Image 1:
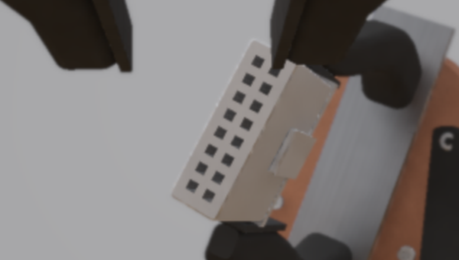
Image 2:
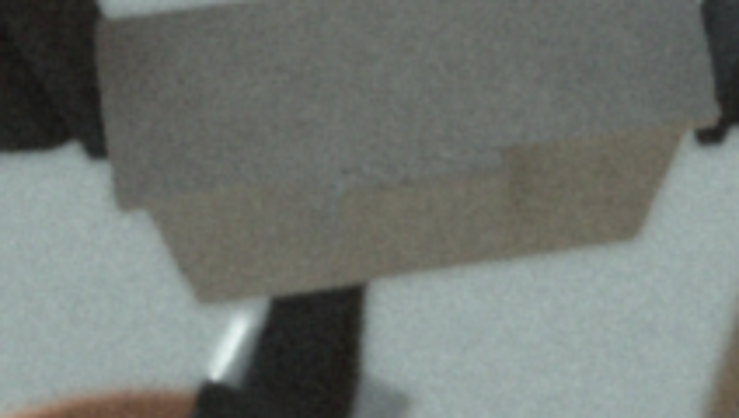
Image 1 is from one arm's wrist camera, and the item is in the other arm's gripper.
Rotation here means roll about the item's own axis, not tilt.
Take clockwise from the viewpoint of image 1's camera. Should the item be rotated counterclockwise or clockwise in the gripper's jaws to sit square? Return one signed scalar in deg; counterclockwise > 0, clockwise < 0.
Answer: 7
